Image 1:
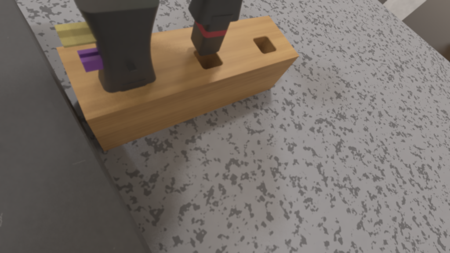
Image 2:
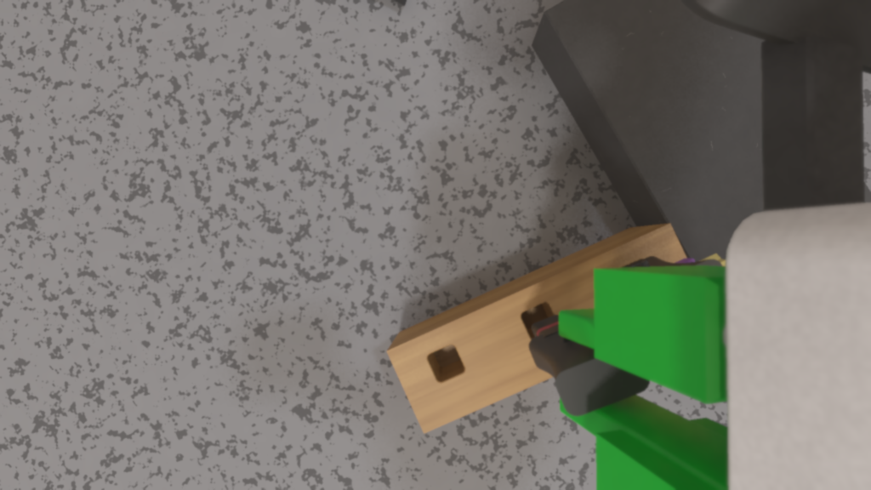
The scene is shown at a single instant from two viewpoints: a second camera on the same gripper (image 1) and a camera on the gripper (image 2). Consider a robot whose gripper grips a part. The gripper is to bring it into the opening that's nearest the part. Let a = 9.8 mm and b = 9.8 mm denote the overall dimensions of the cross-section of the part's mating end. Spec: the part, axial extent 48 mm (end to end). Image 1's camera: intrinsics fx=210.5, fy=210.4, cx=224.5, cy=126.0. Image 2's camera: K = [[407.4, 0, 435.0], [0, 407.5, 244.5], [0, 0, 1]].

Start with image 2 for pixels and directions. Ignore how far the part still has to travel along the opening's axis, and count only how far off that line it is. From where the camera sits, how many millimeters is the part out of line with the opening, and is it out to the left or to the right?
2.3 mm, to the right
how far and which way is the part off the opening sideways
2.3 mm right
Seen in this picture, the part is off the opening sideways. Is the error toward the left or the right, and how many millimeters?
Toward the right, 2.3 mm
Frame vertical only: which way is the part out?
Toward the bottom
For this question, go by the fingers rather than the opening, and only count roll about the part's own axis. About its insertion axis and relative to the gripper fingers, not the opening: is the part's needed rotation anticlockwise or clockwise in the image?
clockwise
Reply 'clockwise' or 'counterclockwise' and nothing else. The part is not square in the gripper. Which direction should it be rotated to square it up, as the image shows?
clockwise
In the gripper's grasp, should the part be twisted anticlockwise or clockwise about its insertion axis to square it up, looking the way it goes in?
Clockwise
